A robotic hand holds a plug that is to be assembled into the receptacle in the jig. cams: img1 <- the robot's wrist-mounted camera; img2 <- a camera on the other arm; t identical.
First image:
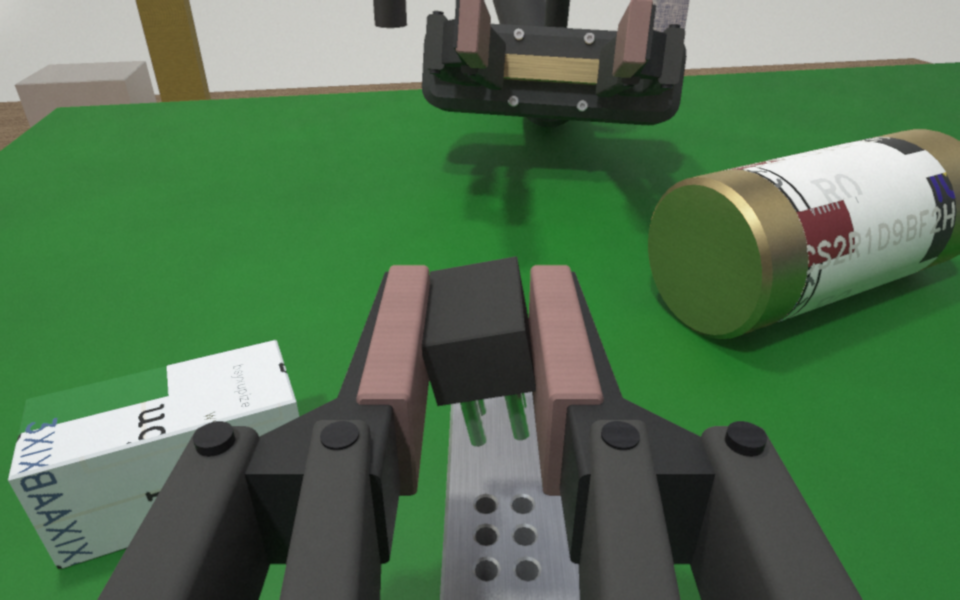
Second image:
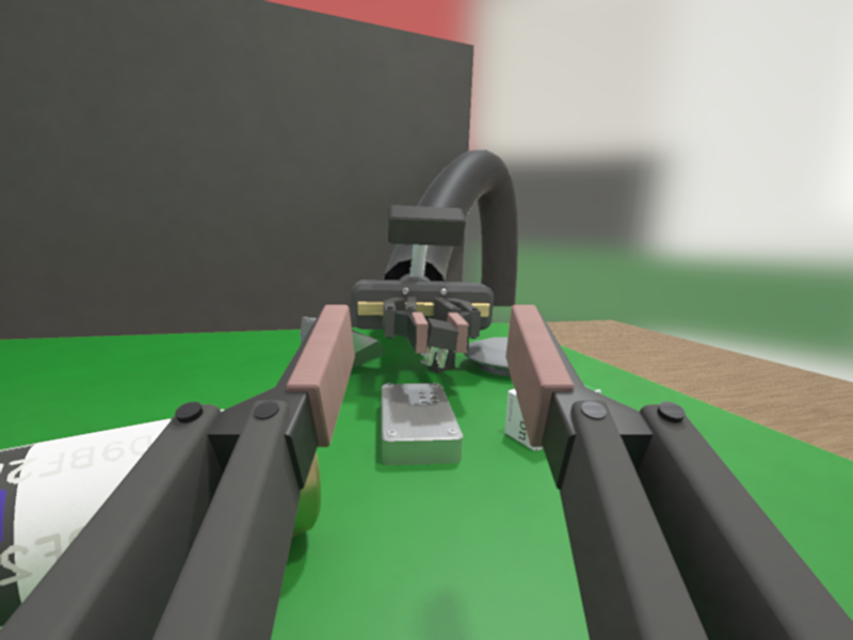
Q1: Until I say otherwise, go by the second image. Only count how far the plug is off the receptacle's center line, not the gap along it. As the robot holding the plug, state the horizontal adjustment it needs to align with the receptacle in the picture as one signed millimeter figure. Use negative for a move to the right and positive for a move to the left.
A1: +2.6 mm
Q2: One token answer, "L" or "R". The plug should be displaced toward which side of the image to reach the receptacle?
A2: L
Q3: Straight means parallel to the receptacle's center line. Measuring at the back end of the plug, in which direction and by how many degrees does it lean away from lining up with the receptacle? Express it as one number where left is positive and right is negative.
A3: -11.2°
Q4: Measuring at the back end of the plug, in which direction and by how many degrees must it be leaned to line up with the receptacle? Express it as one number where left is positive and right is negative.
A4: +11.2°
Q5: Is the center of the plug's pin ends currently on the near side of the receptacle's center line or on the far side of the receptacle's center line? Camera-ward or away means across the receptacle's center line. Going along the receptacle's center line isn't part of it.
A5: Near side
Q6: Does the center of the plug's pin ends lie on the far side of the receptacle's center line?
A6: No
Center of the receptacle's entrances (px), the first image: (505, 534)
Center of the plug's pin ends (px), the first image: (499, 408)
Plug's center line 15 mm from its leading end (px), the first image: (484, 347)
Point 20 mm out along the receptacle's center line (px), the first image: (507, 466)
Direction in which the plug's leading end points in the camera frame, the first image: [0.19, 0.84, 0.51]
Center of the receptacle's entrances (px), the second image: (428, 396)
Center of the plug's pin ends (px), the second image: (433, 362)
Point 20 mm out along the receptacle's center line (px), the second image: (429, 369)
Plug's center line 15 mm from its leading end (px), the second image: (438, 340)
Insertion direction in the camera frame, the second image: [-0.03, 0.98, 0.21]
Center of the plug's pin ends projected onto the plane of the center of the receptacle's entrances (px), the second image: (432, 401)
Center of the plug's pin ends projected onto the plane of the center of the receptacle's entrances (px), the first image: (497, 504)
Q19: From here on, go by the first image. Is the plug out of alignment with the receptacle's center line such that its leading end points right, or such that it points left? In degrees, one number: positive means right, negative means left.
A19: 11.2
